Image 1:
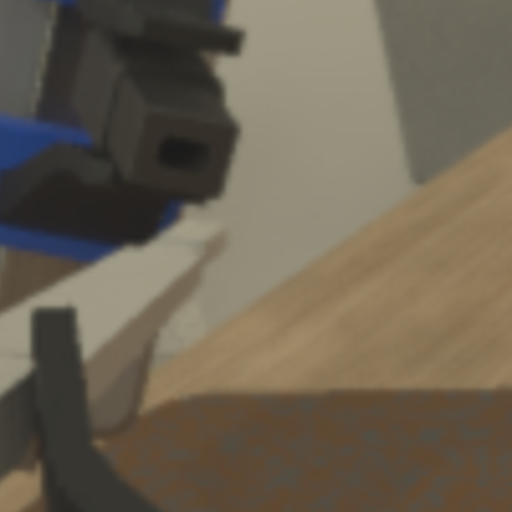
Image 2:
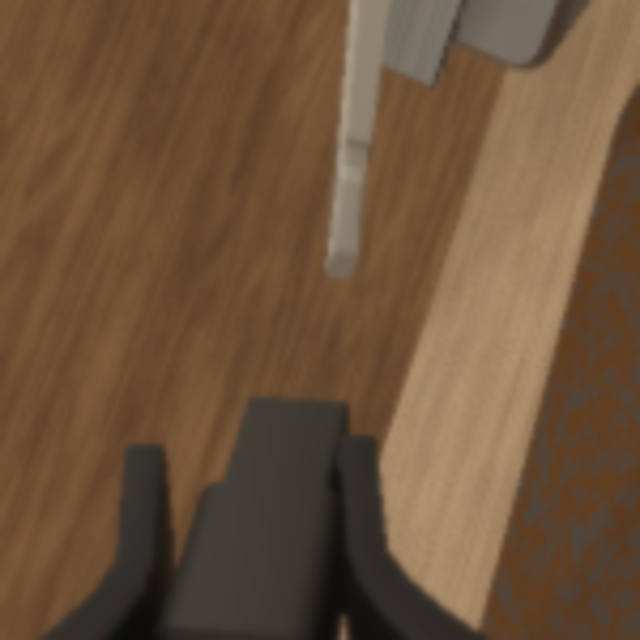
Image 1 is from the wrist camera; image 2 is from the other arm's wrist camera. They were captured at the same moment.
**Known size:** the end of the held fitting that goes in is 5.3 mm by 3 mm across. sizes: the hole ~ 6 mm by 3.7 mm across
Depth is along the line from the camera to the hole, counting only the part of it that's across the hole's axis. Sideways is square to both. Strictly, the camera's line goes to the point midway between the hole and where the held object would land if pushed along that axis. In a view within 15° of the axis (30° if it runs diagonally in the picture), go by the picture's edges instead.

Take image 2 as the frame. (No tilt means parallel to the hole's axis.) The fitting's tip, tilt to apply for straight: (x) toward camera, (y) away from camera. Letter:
x
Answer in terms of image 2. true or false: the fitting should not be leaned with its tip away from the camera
true
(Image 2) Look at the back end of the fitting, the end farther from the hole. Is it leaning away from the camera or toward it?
Toward it
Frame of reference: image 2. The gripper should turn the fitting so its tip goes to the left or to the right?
So the tip goes to the left.
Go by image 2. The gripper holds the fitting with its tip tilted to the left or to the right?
The tip is tilted to the right.
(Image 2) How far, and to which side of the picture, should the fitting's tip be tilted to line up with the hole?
7.0° to the left
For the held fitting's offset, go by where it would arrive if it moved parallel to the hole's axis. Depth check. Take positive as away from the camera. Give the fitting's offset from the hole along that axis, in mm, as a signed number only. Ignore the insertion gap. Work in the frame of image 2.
-3
